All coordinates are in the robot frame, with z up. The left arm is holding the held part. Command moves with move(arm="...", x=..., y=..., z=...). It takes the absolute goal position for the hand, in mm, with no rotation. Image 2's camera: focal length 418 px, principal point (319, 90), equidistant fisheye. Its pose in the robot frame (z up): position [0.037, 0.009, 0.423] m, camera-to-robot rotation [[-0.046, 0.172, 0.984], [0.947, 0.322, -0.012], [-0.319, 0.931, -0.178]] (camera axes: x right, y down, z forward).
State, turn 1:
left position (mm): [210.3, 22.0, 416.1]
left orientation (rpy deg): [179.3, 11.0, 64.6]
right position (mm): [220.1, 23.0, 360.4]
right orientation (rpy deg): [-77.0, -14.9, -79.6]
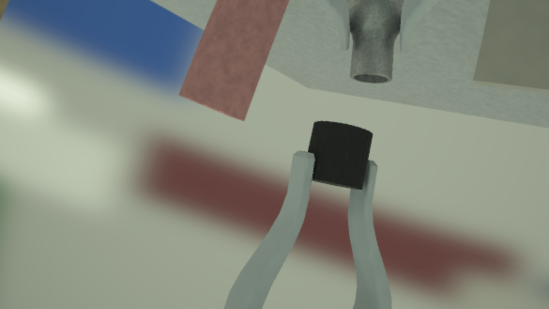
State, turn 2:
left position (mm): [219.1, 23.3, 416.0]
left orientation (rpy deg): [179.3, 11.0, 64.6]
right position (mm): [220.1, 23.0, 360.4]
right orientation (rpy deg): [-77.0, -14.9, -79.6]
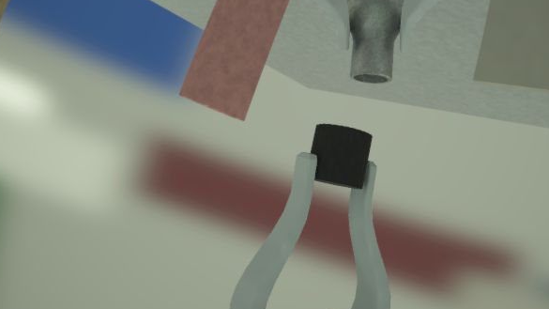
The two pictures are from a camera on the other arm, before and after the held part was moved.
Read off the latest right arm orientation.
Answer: [-77.0, -14.9, -79.6]
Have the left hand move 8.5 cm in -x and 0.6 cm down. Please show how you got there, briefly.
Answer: Now at [219.1, 23.3, 416.0]
Move by [-85.0, 0.0, -6.0]
x: 219.1 - 85.0 = 134.1
y: 23.3 + 0.0 = 23.3
z: 416.0 - 6.0 = 410.0
=> move(arm="left", x=134.1, y=23.3, z=410.0)
